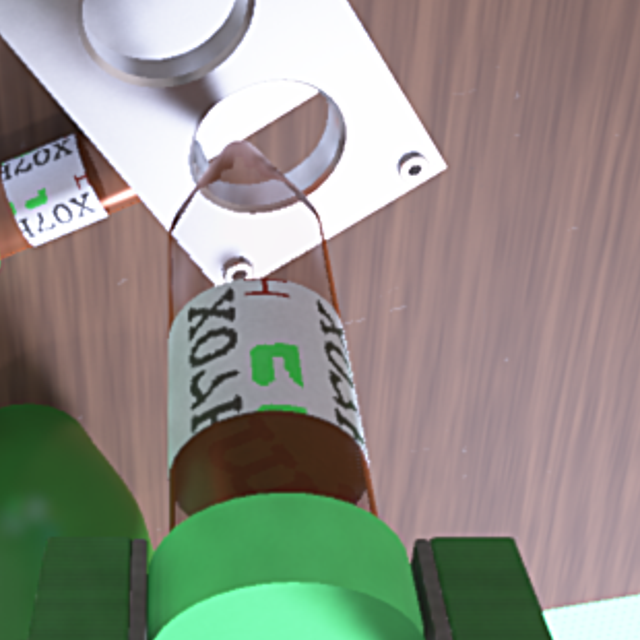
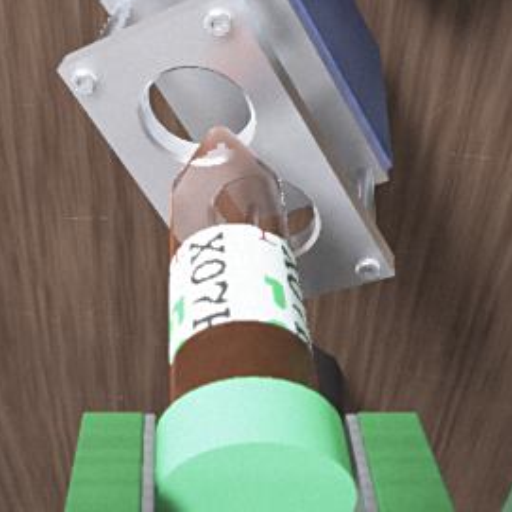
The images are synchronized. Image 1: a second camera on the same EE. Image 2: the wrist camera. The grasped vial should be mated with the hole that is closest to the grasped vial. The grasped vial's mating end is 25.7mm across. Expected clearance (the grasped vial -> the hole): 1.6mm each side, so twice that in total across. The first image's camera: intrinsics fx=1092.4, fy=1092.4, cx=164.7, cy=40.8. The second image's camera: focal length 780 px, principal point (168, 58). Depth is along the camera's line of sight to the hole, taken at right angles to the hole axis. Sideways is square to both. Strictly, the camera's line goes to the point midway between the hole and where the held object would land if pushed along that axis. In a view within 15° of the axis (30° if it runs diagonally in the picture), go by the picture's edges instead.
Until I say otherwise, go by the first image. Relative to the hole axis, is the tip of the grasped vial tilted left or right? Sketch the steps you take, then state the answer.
Tip at (237, 153)
50 mm back along its center line: (257, 362)
If it were straight, that would be at (325, 356)
The difference has a component of 63.7 px left
At about 6.92 px/mm, that's 63.7 / 6.92 = 9.2 mm
Its back end leans asin(9.2 / 50) = 11° that way, so its tip points right
Answer: Right

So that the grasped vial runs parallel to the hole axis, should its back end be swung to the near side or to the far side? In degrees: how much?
Far side, 4°

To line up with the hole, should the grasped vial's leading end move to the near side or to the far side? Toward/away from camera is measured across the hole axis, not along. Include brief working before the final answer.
The first image: tip at (237, 153), hole at (268, 149)
The second image: tip at (220, 136), hole at (195, 117)
Let g be the gap along the axis, d the offset away from the first image's camera, and s the offset to the right in the first image
s ≈ -5.6 mm
In the first image it looks -1.6 mm out along the axis: 0.64 g + 0.77 d + 0.02 s = -1.6
In the second image it looks 2.9 mm out along the axis: 0.59 g - 0.67 d + 0.46 s = 2.9
Solving: g = 3.6 mm, d = -5.0 mm
Answer: Far side

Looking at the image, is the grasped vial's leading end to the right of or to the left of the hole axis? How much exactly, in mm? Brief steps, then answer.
Tip at (237, 153), hole at (268, 149)
Gap along the axis ≈ 3.5 mm
Pushed straight in, it lands at (233, 142)
Its miss has a component of 29.8 px left
Scale that way ≈ 5.34 px/mm
Offset = 29.8 / 5.34 = 5.6 mm
Answer: Left, 5.6 mm

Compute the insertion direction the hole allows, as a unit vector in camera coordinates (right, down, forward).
[-0.20, -0.50, 0.84]

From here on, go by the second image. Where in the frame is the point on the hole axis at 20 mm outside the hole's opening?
(181, 165)

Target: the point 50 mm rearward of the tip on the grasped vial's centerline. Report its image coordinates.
(234, 285)

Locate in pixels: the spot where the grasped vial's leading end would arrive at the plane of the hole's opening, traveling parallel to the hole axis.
(222, 128)

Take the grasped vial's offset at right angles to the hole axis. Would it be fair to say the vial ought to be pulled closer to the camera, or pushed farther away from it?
pulled

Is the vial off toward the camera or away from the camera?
away from the camera

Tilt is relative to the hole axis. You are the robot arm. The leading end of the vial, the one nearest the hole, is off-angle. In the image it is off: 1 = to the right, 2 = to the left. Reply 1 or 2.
2

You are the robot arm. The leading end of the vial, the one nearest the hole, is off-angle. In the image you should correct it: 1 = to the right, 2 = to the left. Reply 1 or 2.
1
